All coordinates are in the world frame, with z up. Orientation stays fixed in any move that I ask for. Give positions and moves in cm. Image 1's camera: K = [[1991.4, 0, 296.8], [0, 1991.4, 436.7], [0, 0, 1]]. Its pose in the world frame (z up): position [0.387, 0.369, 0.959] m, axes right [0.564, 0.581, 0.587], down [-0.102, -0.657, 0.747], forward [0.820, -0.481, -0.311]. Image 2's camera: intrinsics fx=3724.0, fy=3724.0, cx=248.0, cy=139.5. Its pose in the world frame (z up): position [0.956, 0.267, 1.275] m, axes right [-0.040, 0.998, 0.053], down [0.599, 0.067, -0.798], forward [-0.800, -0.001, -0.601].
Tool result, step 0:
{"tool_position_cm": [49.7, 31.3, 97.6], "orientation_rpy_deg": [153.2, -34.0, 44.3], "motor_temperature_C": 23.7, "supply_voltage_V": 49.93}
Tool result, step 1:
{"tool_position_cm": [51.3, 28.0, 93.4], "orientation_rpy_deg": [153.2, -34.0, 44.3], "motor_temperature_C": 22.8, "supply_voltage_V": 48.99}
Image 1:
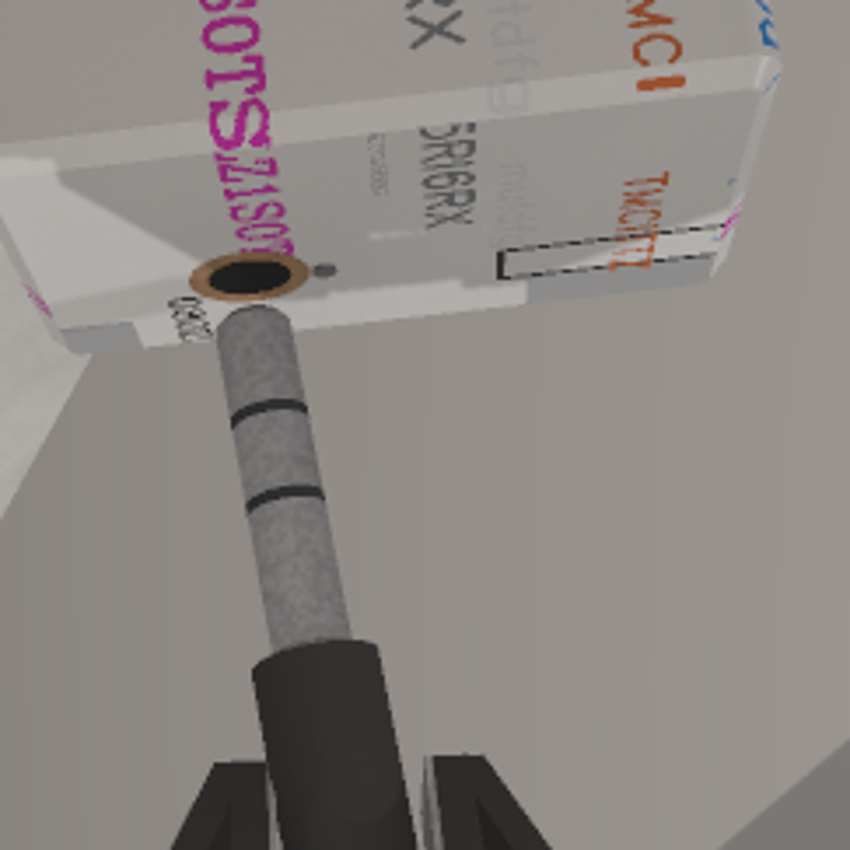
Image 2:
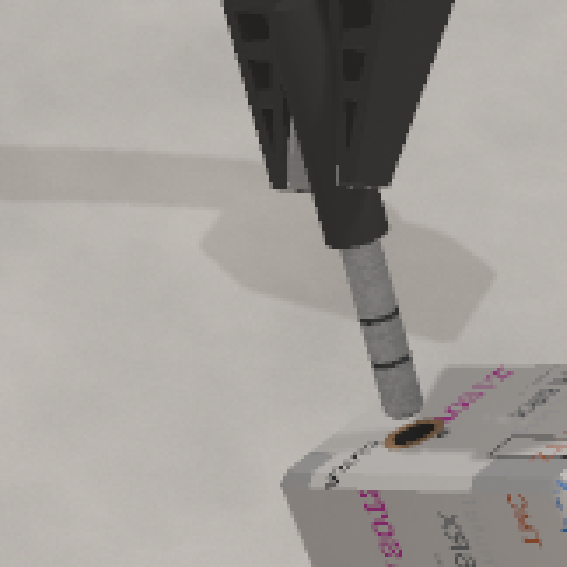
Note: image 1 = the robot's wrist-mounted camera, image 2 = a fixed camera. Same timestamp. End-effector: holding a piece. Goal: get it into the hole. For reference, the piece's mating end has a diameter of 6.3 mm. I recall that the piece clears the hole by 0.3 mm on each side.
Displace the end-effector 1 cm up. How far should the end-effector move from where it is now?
[0.0, 0.0, 1.0]
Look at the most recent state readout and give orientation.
[153.2, -34.0, 44.3]
